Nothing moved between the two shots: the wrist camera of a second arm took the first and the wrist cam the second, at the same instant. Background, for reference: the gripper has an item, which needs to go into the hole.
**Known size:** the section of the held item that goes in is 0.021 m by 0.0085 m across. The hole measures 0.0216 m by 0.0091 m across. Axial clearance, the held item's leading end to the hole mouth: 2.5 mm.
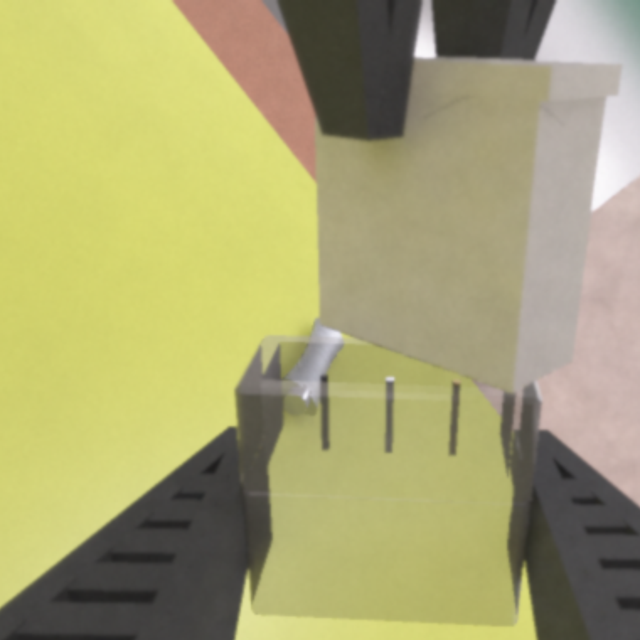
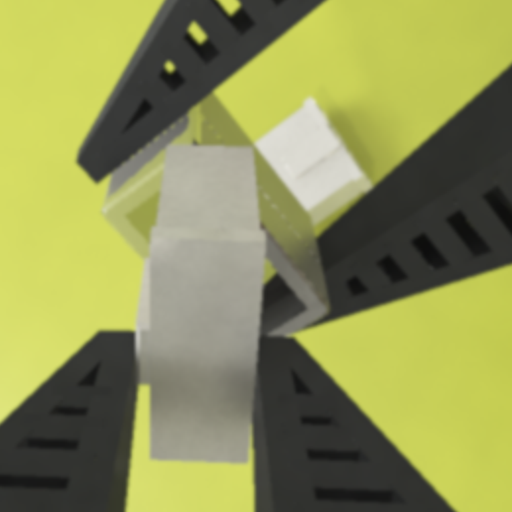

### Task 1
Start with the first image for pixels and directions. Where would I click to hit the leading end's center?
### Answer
[439, 344]

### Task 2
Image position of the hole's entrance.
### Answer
[390, 363]

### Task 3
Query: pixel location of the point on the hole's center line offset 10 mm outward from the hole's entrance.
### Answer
[392, 253]

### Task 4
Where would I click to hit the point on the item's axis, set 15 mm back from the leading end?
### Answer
[447, 164]

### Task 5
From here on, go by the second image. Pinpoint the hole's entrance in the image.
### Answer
[218, 263]

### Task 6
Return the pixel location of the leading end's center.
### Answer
[206, 239]

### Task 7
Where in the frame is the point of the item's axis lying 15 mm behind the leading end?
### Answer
[204, 313]

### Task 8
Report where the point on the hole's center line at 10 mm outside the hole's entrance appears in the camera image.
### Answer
[218, 311]

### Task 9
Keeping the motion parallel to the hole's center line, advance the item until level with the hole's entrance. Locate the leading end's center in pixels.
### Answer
[206, 228]

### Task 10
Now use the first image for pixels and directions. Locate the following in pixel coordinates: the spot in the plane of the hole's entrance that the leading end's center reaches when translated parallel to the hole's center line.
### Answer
[437, 371]

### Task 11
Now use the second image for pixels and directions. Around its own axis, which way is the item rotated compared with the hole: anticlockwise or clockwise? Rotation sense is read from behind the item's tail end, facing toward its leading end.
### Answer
Clockwise

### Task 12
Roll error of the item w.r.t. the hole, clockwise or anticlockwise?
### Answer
Clockwise

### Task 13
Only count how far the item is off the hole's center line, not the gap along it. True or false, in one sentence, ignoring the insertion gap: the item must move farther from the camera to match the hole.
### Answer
True, it must move farther from the camera.

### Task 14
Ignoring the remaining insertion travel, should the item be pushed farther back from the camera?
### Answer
Yes.

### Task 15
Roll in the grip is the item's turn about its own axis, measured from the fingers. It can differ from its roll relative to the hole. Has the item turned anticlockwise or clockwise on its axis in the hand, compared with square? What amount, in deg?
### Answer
0 degrees

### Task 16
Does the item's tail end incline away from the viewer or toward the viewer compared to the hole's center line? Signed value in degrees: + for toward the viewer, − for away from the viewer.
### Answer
0
